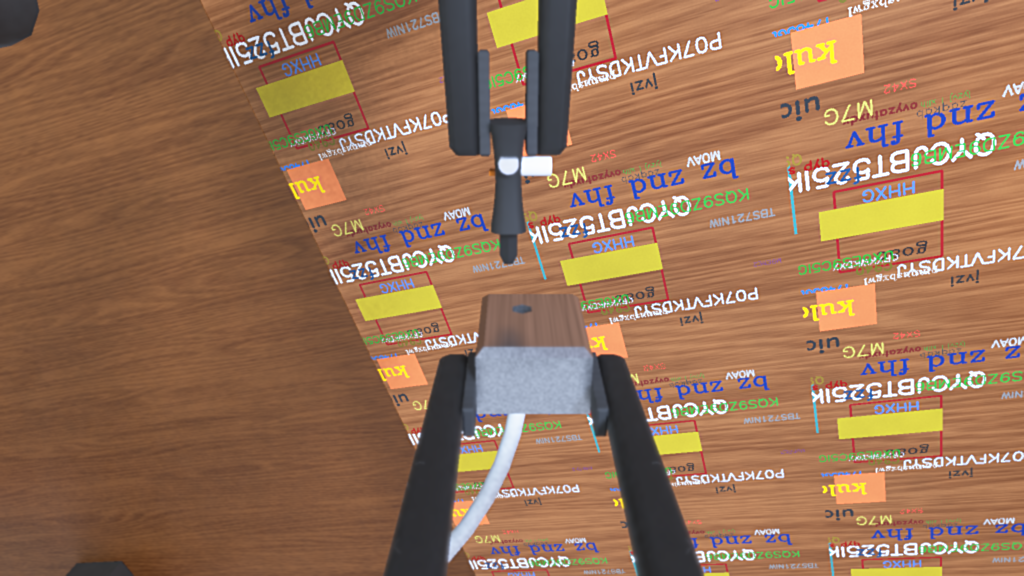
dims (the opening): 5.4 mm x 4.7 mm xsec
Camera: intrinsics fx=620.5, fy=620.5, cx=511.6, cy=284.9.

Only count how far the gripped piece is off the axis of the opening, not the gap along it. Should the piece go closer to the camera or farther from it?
Closer

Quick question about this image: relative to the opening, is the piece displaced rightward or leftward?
It's displaced leftward.
